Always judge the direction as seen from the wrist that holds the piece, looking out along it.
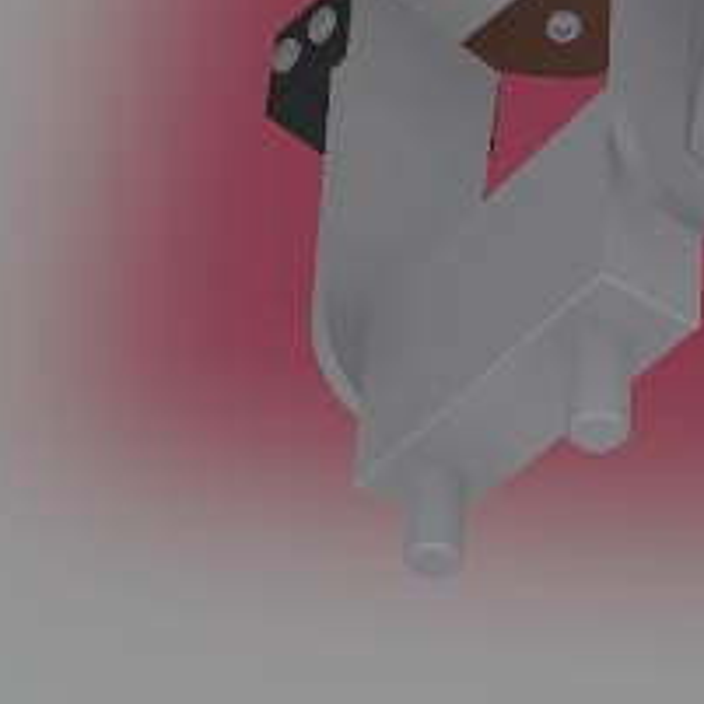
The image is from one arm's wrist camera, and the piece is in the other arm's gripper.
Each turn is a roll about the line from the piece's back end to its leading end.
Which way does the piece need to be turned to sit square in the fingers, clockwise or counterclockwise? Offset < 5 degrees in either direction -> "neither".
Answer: counterclockwise

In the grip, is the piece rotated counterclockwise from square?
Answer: no

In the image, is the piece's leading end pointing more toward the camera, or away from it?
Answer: toward
